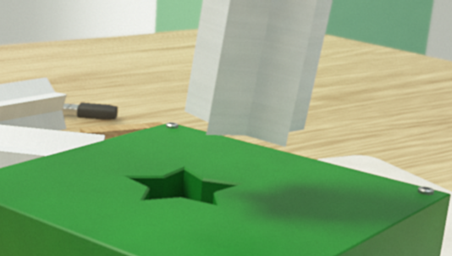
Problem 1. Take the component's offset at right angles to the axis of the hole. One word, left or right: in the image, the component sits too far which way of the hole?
right
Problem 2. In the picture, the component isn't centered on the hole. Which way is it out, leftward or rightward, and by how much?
Rightward, 16.4 mm
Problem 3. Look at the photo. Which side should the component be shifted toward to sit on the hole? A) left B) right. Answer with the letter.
A
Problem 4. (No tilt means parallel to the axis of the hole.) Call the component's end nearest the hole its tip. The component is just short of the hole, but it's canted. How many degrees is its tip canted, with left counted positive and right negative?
+6°
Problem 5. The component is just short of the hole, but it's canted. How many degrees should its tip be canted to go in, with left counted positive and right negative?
-6°
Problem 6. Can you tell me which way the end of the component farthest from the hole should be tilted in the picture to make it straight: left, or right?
Left
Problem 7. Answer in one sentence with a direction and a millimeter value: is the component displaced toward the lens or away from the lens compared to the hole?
It is displaced 9.3 mm toward the lens.
